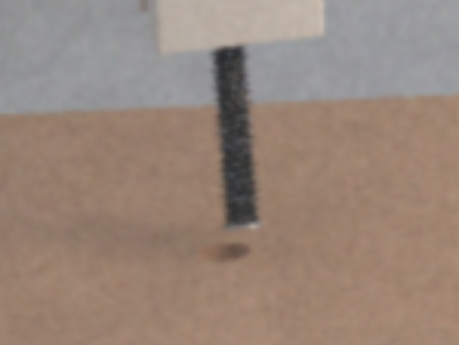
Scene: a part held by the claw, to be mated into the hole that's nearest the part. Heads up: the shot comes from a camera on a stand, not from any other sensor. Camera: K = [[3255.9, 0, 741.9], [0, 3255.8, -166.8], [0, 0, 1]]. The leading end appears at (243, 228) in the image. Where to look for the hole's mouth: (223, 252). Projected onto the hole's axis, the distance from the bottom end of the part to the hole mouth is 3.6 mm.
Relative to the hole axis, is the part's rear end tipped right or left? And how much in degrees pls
0.5° left

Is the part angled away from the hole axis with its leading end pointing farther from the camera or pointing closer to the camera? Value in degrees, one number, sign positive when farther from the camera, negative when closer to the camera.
-16.4

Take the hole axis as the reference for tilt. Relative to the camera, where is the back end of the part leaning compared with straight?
Away from the camera

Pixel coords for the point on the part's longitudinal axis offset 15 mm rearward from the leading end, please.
(234, 116)

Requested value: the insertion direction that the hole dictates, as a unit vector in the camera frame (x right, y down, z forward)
[0.03, 0.98, 0.21]

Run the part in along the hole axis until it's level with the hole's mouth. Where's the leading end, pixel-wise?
(244, 253)

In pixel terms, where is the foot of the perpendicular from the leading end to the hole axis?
(222, 226)

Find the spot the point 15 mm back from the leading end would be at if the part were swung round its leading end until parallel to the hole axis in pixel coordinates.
(235, 121)
